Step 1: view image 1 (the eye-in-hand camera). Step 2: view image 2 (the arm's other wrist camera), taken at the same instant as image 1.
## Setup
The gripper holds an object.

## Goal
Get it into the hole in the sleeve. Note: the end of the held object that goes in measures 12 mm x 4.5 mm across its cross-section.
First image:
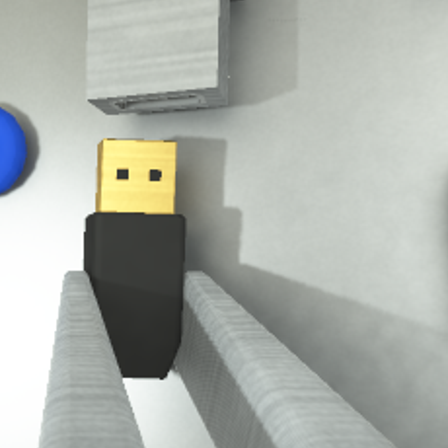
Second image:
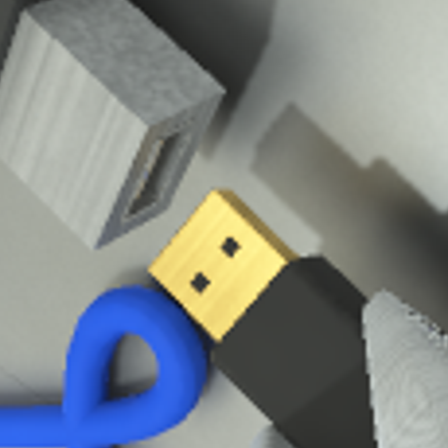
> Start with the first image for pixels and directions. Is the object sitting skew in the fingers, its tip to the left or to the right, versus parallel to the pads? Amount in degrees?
Right, 1 degree
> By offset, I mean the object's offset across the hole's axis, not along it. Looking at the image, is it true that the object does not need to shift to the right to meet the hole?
No
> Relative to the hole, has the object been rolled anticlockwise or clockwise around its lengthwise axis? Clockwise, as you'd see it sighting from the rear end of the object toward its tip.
Clockwise
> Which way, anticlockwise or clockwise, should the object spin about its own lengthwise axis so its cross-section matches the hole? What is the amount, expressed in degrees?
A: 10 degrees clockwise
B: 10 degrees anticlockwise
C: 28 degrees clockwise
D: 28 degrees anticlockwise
D
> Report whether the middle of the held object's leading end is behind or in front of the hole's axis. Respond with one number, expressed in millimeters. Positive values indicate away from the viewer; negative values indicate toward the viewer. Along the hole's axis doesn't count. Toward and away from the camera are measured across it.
1
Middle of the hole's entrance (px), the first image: [157, 102]
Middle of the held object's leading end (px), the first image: [136, 141]
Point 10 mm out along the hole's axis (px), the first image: [156, 164]
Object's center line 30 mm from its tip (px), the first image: [129, 324]
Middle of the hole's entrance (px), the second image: [158, 172]
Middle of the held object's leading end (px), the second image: [187, 227]
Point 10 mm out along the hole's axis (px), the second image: [221, 233]
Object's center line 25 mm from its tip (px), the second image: [349, 389]
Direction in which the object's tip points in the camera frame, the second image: [-0.69, -0.67, 0.26]
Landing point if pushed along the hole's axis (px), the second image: [149, 191]
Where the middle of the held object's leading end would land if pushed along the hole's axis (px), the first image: [137, 104]
